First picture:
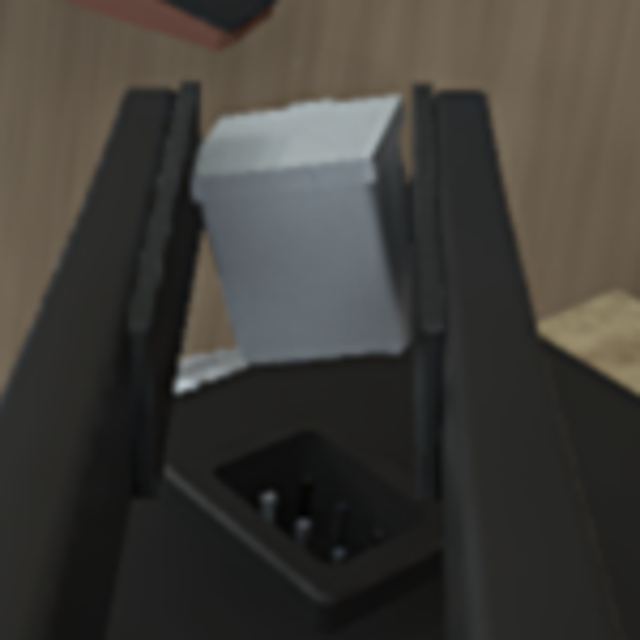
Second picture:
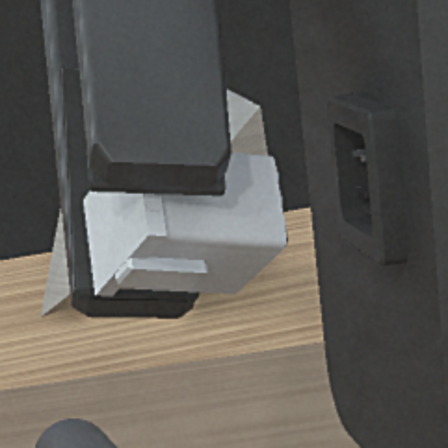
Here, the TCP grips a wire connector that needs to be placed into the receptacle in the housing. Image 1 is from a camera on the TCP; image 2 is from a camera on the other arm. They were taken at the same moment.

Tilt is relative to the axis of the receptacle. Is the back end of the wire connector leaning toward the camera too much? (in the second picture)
Yes
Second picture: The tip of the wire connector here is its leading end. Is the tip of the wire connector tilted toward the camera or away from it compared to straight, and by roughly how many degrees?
Away from the camera, 17°
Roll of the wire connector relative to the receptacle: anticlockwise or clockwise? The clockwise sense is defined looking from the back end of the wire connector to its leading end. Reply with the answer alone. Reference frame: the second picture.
Anticlockwise
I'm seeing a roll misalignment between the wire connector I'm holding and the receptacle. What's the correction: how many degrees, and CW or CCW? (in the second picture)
33° CW
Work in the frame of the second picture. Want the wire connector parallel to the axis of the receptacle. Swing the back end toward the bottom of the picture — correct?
Yes
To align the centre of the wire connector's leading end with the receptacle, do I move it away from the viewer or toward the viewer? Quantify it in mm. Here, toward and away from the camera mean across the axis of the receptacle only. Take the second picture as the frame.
3.0 mm away
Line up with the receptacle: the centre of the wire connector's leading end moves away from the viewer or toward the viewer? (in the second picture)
Away
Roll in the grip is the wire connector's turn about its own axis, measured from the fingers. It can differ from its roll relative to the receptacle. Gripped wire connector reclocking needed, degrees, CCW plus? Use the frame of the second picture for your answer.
+13°
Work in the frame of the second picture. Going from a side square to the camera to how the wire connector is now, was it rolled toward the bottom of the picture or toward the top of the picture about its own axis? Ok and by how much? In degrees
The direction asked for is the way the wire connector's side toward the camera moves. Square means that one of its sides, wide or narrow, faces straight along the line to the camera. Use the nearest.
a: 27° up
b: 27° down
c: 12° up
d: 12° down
a
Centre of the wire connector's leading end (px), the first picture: (338, 323)
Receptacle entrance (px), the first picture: (319, 493)
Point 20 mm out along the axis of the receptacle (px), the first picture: (352, 266)
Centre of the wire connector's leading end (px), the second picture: (254, 227)
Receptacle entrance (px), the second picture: (352, 179)
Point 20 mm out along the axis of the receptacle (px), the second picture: (178, 202)
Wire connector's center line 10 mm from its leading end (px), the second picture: (171, 220)
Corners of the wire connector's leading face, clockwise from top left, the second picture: (275, 152), (290, 245), (234, 297), (222, 209)
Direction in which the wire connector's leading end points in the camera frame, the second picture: [0.88, -0.02, 0.48]
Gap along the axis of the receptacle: 12.4 mm
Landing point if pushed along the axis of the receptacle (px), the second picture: (363, 211)
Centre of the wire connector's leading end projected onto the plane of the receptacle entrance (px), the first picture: (319, 458)
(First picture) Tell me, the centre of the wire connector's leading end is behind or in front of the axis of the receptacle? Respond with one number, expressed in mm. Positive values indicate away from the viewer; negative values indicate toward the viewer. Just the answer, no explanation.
4.8
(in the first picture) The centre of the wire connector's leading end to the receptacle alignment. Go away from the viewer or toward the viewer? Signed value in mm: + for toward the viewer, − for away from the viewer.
4.8
